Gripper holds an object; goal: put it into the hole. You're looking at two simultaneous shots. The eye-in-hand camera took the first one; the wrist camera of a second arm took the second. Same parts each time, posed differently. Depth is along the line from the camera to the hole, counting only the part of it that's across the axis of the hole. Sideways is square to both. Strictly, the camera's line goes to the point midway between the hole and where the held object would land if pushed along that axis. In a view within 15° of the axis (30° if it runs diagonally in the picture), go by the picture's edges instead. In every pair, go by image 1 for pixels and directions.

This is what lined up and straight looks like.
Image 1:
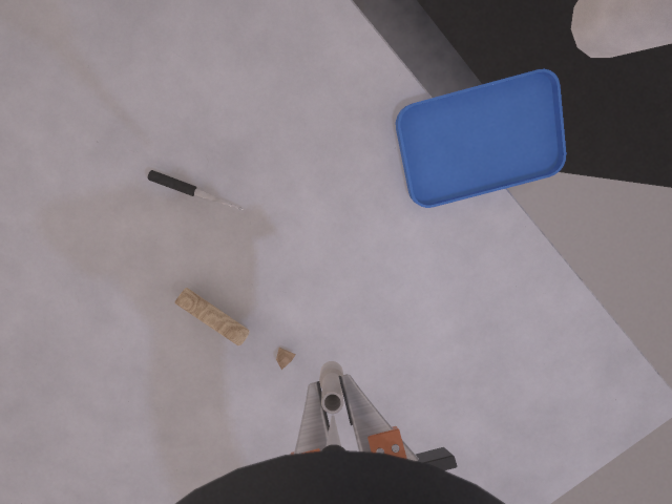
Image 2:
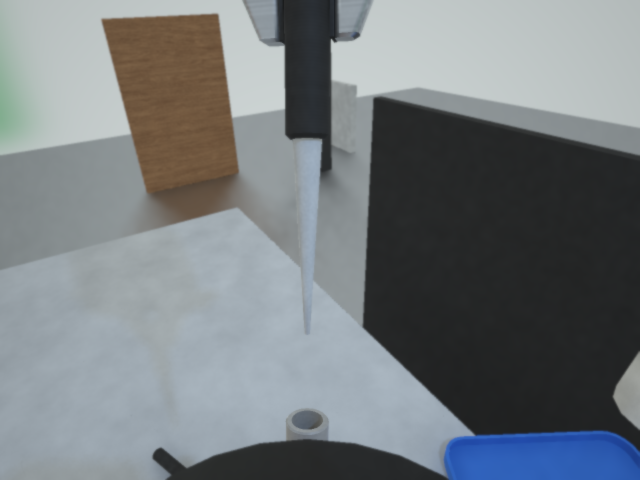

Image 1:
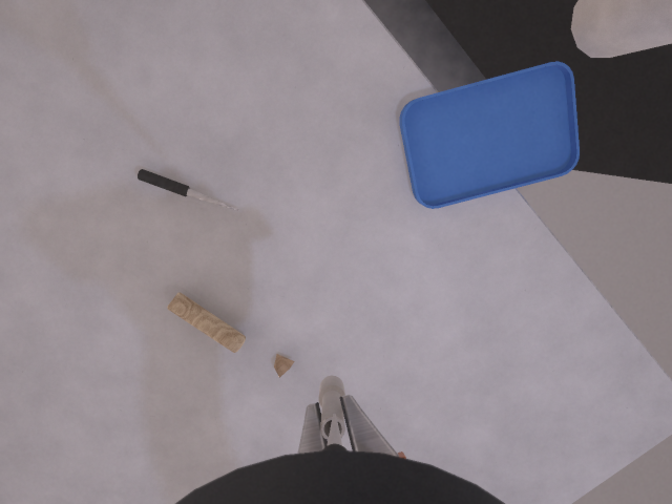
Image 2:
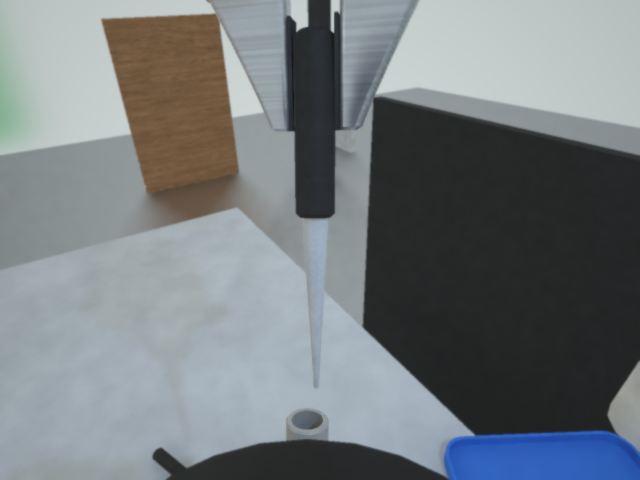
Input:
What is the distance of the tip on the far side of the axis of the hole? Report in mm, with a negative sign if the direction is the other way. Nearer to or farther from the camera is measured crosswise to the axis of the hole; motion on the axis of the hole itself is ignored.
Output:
-7.7

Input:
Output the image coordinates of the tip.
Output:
[334, 414]

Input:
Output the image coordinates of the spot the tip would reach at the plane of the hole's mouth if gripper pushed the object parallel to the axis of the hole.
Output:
[334, 411]

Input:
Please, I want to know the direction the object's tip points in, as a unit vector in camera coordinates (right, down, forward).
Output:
[0.03, 0.08, 1.00]

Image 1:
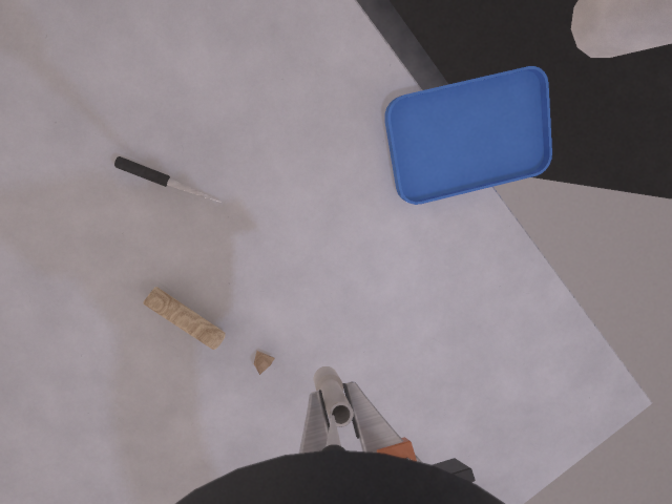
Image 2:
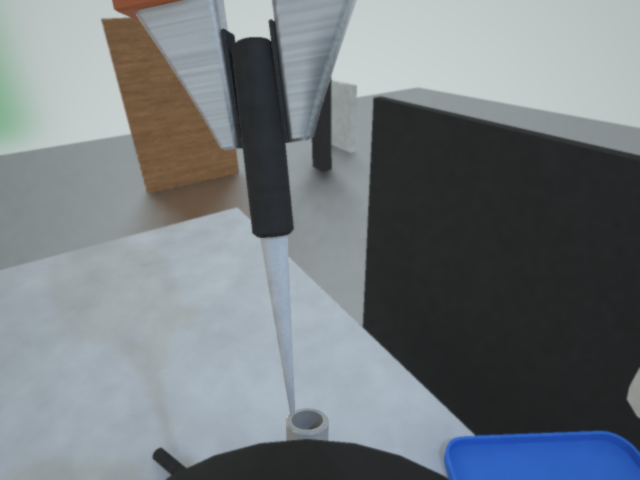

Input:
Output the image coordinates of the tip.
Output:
[332, 416]

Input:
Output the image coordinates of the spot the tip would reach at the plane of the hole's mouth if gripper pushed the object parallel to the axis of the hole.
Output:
[332, 415]

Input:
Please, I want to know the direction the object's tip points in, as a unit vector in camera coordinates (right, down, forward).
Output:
[0.02, 0.09, 1.00]

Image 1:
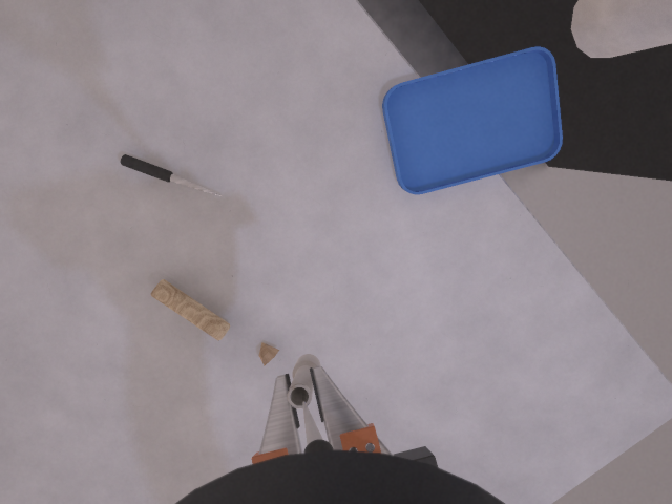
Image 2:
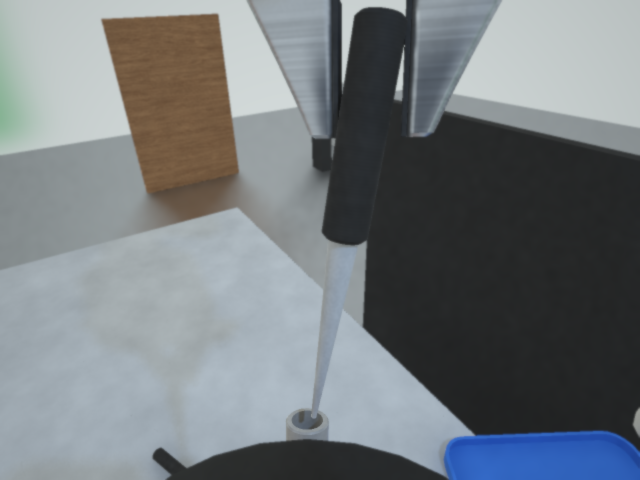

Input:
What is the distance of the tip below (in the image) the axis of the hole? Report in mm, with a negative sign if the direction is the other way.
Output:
2.1

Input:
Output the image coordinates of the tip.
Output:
[304, 403]

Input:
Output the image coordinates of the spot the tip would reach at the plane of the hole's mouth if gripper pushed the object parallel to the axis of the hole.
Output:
[304, 401]

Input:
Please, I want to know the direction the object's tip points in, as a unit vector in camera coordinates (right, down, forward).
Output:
[-0.14, 0.00, 0.99]
